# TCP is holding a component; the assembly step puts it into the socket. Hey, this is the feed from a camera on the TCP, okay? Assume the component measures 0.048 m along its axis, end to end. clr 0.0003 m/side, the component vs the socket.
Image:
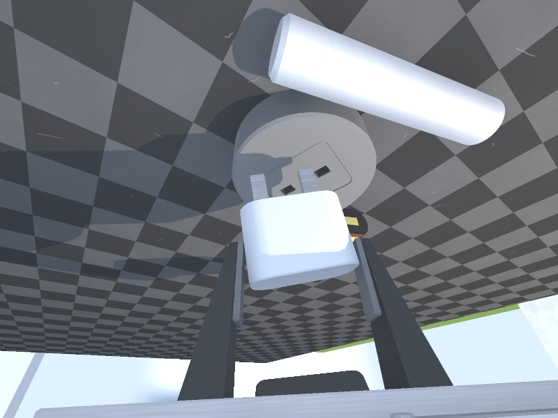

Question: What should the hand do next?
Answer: Swing the component's rear end 7 deg to the left and 13 deg toward the viewer, pivoting on its tip. Turn it 38 deg anticlockwise, as seen from its rear end. Shift the component 11 mm to the right and 18 mm away from the viewer. Then slide it straight in.
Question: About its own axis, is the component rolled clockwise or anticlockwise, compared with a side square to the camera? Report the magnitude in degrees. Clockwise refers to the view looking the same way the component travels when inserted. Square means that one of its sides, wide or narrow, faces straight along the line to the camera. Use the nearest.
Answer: 10 deg clockwise
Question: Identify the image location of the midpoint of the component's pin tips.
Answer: (280, 173)
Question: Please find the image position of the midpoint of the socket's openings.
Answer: (304, 181)
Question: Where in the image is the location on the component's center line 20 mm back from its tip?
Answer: (289, 211)
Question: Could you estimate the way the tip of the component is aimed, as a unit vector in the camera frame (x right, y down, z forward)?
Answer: [-0.18, -0.89, 0.41]
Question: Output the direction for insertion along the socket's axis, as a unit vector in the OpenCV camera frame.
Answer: [-0.04, -0.79, 0.61]
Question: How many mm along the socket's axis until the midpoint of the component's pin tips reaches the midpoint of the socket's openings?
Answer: 11 mm
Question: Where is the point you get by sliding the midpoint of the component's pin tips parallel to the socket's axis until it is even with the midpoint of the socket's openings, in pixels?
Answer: (280, 157)
